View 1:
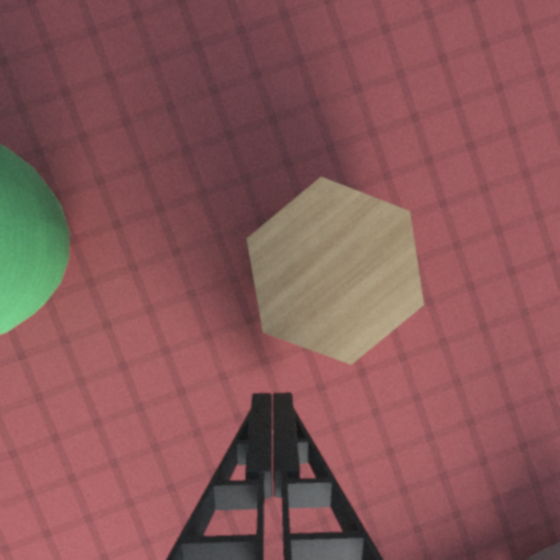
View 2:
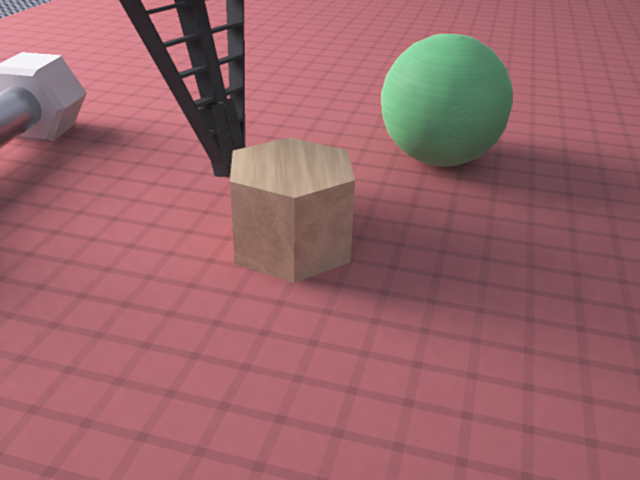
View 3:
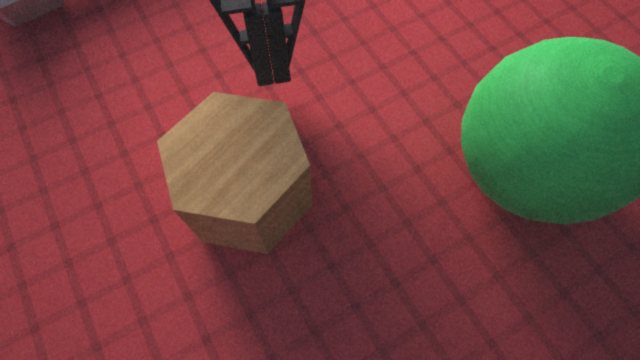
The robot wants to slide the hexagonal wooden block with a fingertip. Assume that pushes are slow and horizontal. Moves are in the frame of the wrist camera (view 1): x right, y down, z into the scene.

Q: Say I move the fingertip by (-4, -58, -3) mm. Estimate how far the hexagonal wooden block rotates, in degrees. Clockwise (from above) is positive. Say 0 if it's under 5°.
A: 39
